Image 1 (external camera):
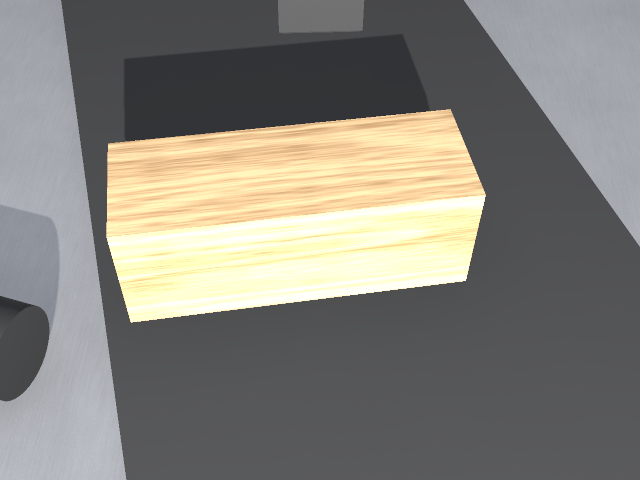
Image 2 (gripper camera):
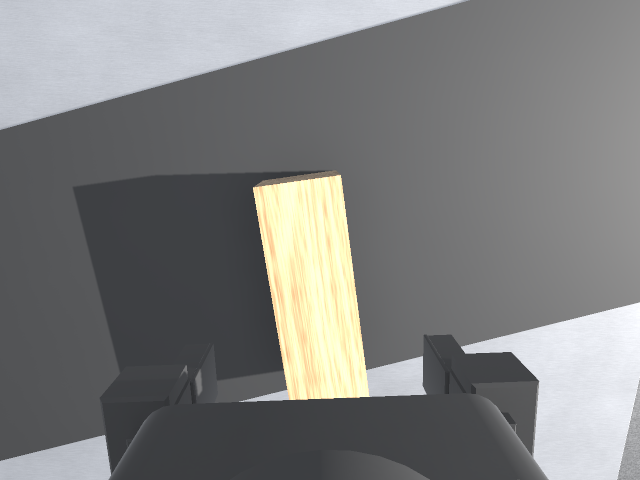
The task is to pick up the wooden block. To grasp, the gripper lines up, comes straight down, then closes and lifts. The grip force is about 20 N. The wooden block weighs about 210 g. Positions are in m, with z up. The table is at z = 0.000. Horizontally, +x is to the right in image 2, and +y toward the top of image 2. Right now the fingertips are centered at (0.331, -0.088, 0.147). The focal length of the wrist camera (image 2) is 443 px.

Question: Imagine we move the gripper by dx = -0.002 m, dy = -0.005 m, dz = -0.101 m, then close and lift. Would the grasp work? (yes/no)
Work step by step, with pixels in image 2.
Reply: Open fingertips: (249, 294) and (378, 289)
Their height above the table: 0.046 m
Way in: clear.
The fingers overlap it by 0.006 m from their tips.
Width at the pads: 0.051 m
Once gripped, the pads press on it about 5° from head-on.
Weight: about 210 g
Center of mass: (314, 284), 0.002 m horizontally from the middle of where it's gripped
The pads can hold that.
Answer: yes

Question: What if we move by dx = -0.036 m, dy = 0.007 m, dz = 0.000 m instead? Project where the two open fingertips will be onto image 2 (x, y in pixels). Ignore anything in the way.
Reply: (118, 352) and (328, 344)

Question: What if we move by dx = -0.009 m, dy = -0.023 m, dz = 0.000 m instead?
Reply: (194, 423) and (395, 415)
